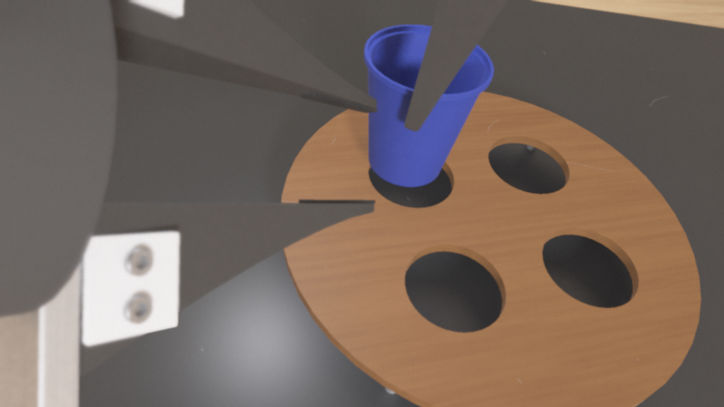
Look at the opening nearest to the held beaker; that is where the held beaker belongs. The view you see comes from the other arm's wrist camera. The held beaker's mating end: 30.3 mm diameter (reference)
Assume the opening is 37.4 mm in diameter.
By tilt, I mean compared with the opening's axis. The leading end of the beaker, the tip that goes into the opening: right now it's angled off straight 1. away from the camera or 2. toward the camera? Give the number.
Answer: 2
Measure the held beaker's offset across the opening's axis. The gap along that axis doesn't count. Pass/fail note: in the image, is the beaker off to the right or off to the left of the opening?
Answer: Off to the left
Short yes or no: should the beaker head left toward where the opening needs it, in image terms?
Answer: No
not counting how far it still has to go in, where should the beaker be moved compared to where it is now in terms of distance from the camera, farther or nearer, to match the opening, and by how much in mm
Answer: farther, 2.9 mm
